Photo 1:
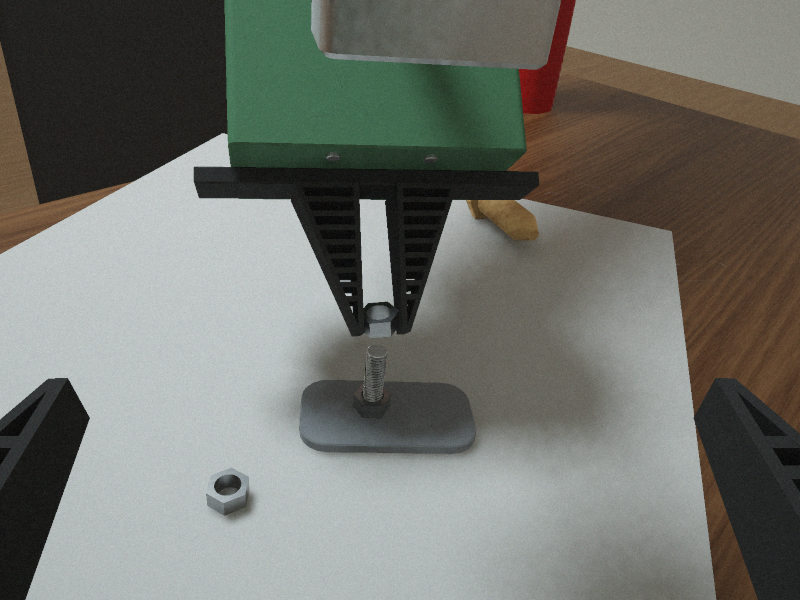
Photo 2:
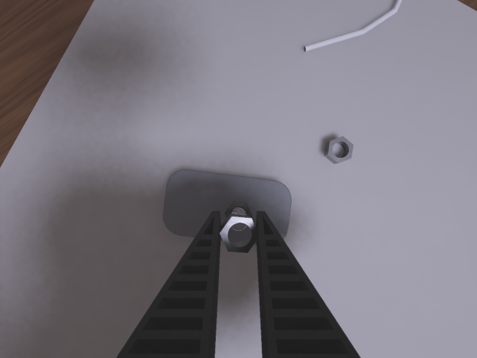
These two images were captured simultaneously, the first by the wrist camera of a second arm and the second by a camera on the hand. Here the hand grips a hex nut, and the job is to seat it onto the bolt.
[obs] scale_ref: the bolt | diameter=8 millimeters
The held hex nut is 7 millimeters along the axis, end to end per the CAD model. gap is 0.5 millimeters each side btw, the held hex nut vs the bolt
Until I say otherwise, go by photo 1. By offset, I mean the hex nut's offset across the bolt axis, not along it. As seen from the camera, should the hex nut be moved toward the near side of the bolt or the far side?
near

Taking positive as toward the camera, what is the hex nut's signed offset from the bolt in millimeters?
-1.8 mm

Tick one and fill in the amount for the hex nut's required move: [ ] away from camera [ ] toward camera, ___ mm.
Toward camera, 1.8 mm

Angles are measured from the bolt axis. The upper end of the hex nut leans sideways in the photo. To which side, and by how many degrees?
Left, 8°

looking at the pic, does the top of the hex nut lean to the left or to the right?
left

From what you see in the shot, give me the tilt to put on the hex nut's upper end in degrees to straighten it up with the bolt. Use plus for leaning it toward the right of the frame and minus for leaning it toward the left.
8°
